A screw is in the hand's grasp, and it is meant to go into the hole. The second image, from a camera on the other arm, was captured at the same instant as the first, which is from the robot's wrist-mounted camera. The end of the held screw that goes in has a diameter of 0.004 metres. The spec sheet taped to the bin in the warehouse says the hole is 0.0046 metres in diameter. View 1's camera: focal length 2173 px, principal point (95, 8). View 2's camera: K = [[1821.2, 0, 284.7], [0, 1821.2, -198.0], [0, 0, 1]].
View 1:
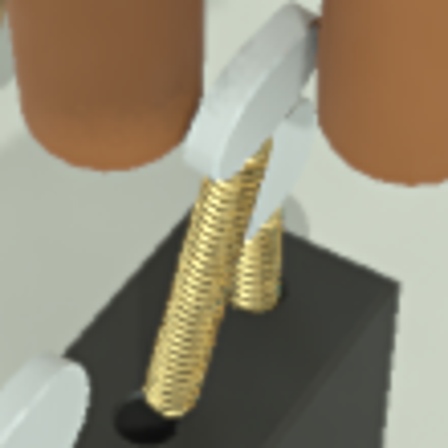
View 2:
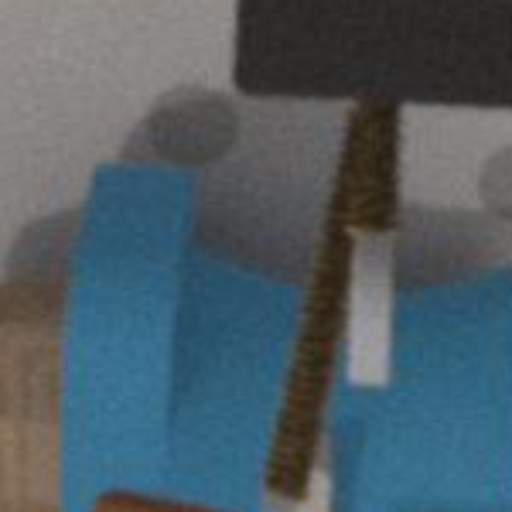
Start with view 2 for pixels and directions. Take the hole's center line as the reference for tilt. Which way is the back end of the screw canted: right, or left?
It's canted left.

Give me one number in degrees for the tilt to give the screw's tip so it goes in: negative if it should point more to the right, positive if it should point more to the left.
+10°

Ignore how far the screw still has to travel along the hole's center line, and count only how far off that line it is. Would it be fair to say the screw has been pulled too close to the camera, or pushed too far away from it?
pushed

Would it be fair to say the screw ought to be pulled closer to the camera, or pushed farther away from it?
pulled

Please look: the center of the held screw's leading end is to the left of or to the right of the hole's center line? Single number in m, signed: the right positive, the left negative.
-0.0007

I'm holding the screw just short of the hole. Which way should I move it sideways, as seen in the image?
Right.
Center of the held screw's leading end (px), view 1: (170, 394)
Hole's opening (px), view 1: (147, 418)
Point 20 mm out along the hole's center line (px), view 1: (146, 229)
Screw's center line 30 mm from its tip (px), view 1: (247, 126)
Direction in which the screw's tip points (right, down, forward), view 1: [-0.14, 0.70, 0.70]
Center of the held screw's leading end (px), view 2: (369, 111)
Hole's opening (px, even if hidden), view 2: (380, 97)
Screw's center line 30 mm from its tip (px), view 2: (278, 510)
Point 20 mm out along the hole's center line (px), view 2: (367, 372)
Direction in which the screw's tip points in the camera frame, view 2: [0.23, -0.97, 0.11]
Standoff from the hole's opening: 0.0011 m
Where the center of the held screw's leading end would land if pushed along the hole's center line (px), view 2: (370, 96)
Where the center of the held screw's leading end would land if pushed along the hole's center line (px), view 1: (170, 404)
